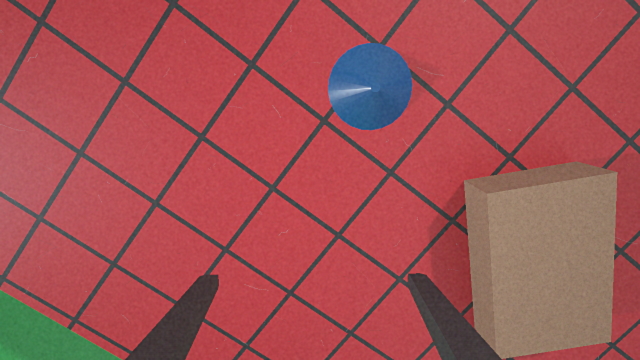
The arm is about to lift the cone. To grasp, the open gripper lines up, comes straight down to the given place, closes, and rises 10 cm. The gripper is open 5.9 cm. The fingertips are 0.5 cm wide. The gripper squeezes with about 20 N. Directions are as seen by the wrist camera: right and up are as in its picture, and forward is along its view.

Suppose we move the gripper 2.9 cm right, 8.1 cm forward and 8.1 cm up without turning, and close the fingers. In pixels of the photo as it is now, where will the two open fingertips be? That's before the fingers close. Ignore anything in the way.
(315, 88) and (423, 88)

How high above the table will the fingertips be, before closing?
0.9 cm

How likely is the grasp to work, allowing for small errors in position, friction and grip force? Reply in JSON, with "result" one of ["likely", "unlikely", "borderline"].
{"result": "unlikely"}

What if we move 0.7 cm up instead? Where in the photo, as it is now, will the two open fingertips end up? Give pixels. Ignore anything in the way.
(218, 257) and (407, 257)

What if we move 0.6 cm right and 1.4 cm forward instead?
(246, 268) and (413, 267)

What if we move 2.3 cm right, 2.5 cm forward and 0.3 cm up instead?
(298, 254) and (451, 253)
